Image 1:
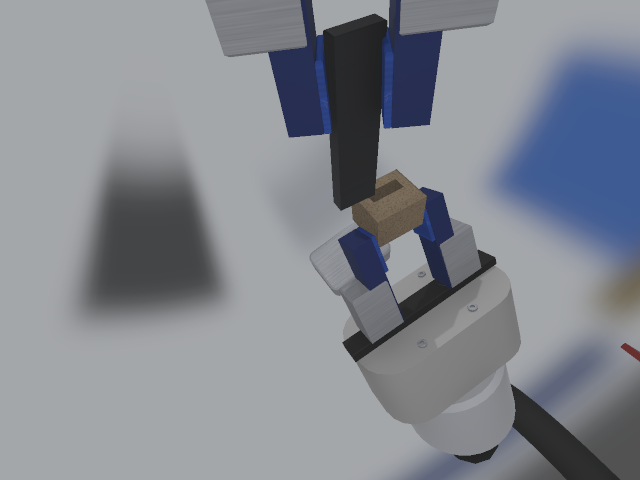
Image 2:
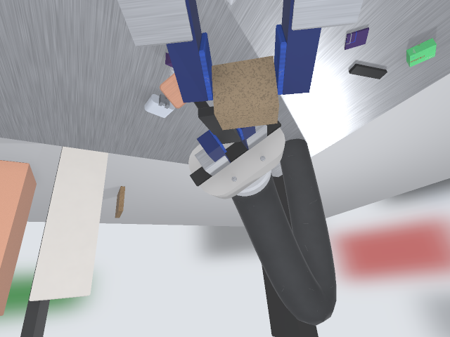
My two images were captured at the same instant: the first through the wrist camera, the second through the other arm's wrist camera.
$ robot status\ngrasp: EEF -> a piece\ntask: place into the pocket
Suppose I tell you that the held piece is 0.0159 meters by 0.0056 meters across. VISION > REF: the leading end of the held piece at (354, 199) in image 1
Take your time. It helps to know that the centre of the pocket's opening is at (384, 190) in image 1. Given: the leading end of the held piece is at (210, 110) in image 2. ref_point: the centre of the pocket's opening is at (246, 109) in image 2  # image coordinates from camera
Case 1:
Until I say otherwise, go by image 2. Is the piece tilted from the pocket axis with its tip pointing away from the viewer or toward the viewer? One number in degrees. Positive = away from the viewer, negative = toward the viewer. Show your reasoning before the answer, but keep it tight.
Tip at (210, 110)
50 mm back along its center line: (227, 135)
If it were straight, that would be at (224, 136)
The difference has a component of 0.5 px away from the viewer
At about 1.18 px/mm, that's 0.5 / 1.18 = 0.4 mm
Its back end leans asin(0.4 / 50) = 0° that way
=> 0

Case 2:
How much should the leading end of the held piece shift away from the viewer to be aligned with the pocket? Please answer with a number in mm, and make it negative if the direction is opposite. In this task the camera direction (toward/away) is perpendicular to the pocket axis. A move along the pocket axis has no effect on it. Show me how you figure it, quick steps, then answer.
Image 2: tip at (210, 110), pocket at (246, 109)
Image 1: tip at (354, 199), pocket at (384, 190)
Let g be the gap along the axis, d the offset away from image 2's camera, and s the offset to the right in image 2
s ≈ -18.7 mm
In image 2 it looks -3.9 mm out along the axis: 0.42 g - 0.89 d - 0.16 s = -3.9
In image 1 it looks -3.3 mm out along the axis: 0.7 g - 0.67 d + 0.26 s = -3.3
Solving: g = 17.6 mm, d = 16.0 mm
=> -16.0

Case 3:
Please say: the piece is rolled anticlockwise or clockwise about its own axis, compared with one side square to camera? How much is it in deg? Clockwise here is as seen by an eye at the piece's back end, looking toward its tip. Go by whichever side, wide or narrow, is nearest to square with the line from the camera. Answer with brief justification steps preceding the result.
Across its tip, its midline runs from (197, 112) to (223, 108)
Square to the camera, that would run from (199, 118) to (221, 102)
So it's rolled about 30° anticlockwise
=> 30 deg anticlockwise

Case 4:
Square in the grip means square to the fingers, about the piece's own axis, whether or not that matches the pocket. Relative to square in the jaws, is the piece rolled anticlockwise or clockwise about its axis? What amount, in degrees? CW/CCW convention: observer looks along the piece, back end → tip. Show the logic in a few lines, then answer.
Across its tip, its midline runs from (197, 112) to (223, 108)
Square in the fingers, that would run from (199, 118) to (220, 102)
So it's rolled about 31° anticlockwise
=> 31 deg anticlockwise
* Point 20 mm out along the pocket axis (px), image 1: (385, 156)
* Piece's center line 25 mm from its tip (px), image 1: (354, 148)
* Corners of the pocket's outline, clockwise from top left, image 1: (365, 194), (395, 179), (403, 186), (373, 202)
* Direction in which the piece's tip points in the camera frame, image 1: [0.07, 0.60, 0.79]
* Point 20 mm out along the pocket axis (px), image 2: (249, 123)
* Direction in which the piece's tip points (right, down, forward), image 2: [-0.22, -0.16, -0.96]
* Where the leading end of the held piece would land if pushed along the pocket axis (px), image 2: (203, 97)
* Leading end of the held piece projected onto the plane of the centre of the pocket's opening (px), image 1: (356, 225)

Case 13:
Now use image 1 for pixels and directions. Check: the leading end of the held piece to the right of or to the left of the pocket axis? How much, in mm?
13.1 mm left

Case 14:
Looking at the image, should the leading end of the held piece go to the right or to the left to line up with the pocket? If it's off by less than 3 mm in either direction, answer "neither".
Right
